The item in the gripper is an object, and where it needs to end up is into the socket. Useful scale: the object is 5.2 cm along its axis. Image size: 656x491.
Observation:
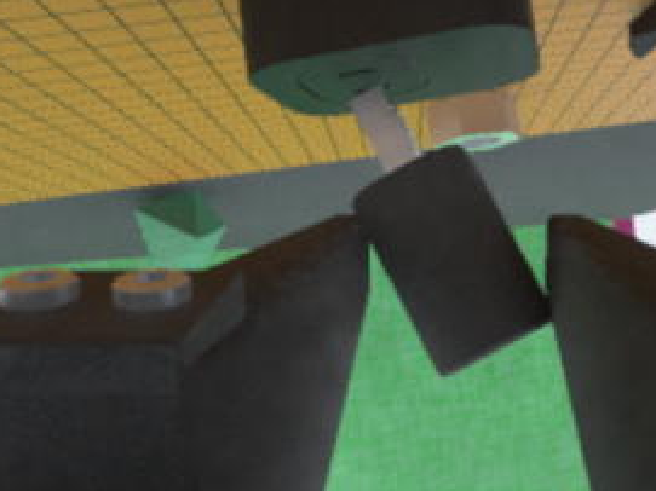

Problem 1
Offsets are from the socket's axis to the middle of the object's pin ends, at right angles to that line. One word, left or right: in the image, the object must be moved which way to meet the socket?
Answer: left
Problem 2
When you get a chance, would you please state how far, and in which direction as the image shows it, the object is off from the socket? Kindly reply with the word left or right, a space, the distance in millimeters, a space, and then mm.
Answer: right 1 mm
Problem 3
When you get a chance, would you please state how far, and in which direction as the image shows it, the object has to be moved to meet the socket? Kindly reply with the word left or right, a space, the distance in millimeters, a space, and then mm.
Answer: left 1 mm
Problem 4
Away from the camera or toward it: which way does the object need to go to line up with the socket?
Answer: toward
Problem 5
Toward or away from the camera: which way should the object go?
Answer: Toward the camera
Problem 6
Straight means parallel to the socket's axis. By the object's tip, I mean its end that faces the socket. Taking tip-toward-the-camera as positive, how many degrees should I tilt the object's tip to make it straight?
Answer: 5 degrees
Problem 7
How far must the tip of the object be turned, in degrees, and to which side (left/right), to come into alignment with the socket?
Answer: 19 degrees, right
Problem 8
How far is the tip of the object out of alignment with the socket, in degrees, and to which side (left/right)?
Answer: 19 degrees, left
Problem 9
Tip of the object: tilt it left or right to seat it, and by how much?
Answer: Right by 19°
